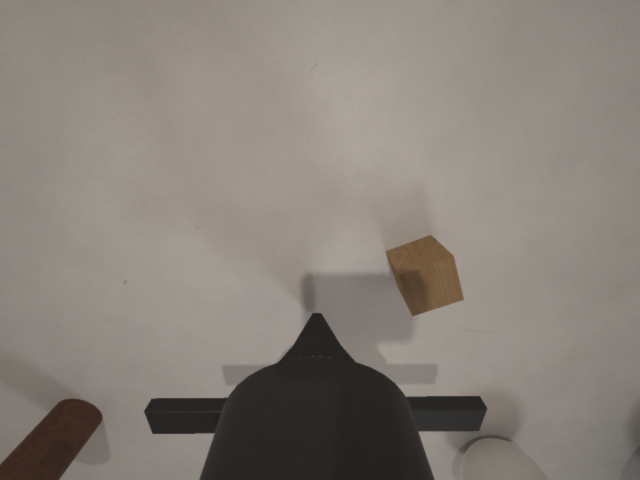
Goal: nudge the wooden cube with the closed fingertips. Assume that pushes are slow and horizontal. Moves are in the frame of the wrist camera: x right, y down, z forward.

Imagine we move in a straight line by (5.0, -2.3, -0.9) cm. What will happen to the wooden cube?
It slides, and turns counterclockwise by about 25° (seen from above).

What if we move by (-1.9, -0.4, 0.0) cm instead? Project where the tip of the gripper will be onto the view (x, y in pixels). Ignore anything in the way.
(284, 315)
